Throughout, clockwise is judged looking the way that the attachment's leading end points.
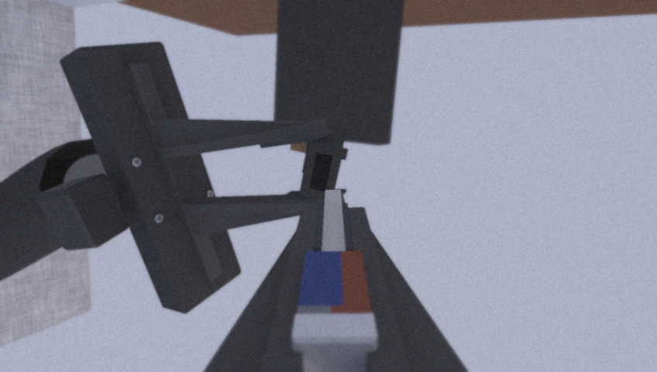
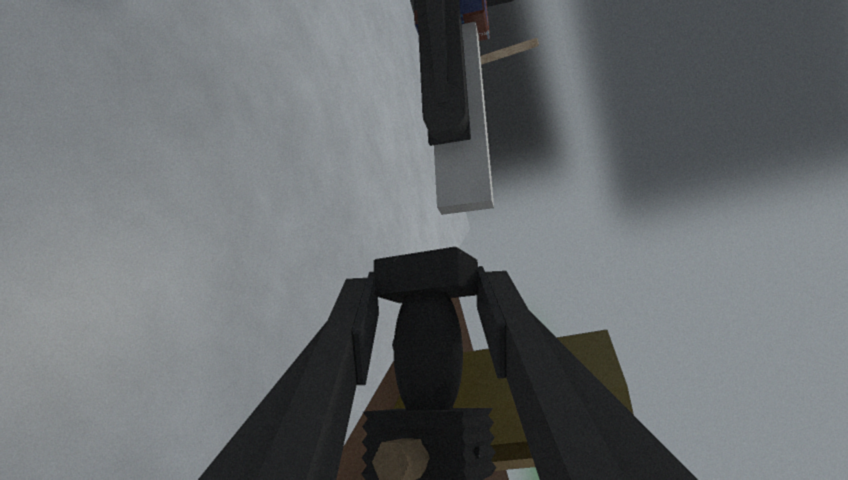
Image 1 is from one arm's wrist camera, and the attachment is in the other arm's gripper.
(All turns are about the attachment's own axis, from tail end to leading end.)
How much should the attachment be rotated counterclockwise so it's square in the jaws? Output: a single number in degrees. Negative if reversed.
-26
